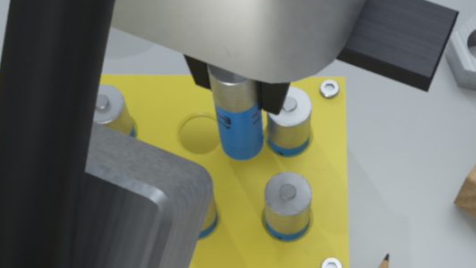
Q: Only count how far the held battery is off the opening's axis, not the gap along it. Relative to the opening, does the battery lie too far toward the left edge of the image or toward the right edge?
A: It lies too far toward the right edge.
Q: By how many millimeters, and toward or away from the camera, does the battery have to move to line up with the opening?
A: 7 mm away from the camera.
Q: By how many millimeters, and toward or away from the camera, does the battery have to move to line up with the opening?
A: 7 mm away from the camera.
